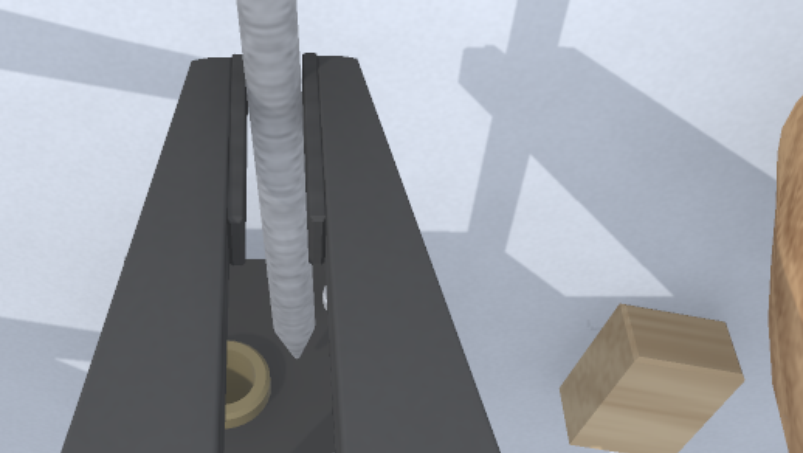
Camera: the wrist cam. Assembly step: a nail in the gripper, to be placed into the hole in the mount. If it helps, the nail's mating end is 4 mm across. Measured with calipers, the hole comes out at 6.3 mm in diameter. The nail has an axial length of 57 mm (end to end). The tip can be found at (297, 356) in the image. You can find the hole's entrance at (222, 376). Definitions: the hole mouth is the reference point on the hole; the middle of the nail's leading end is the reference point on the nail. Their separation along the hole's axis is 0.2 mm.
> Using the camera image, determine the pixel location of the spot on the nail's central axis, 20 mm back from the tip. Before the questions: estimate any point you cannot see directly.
(286, 233)
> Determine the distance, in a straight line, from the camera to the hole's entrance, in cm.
10.4 cm
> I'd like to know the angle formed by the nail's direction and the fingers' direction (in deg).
86
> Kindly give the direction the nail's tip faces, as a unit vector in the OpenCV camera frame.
[0.07, 0.67, 0.74]
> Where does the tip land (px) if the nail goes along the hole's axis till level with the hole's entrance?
(297, 357)
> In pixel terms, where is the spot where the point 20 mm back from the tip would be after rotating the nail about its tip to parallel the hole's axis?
(293, 217)
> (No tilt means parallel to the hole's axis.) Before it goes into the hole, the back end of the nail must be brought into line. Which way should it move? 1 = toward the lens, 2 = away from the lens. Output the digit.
2
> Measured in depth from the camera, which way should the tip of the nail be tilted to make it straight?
Toward the camera
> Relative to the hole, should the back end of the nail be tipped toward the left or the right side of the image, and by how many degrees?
Toward the right side, 2 degrees
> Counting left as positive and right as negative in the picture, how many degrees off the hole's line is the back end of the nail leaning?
2°
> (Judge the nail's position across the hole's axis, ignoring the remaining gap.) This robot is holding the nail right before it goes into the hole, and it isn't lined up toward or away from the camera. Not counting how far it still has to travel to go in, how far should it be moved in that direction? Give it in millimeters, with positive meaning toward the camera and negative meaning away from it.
+2 mm
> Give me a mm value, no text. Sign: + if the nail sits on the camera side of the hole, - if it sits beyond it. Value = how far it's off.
-2
